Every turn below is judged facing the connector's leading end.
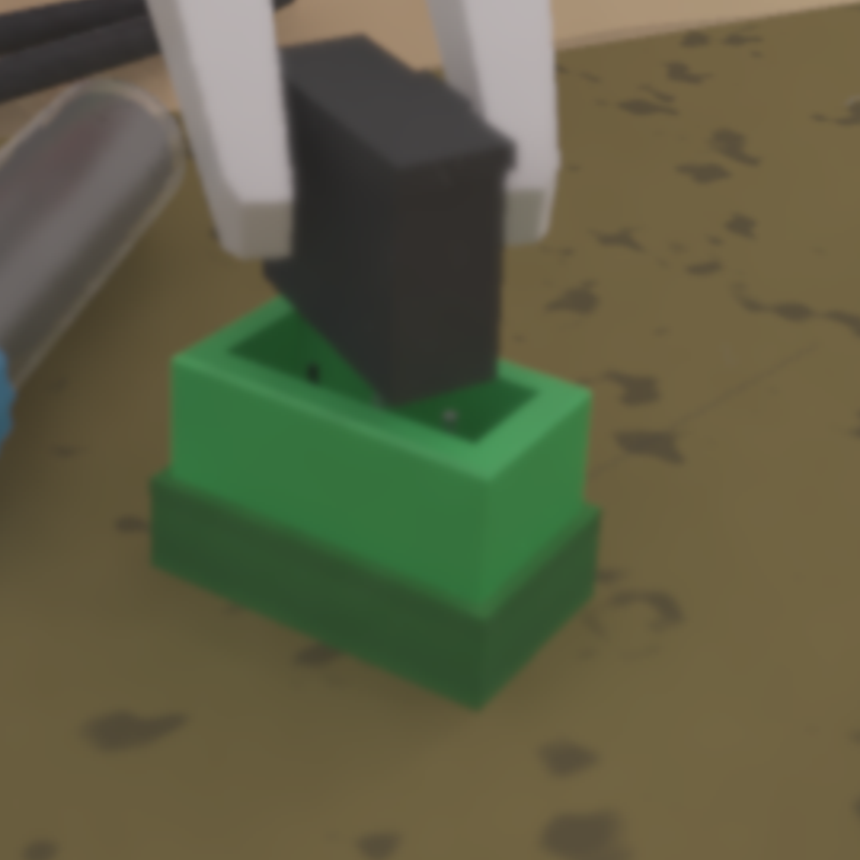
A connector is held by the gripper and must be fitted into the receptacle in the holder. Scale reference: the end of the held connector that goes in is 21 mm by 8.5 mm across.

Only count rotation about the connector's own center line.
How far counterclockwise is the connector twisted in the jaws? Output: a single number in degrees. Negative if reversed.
-20
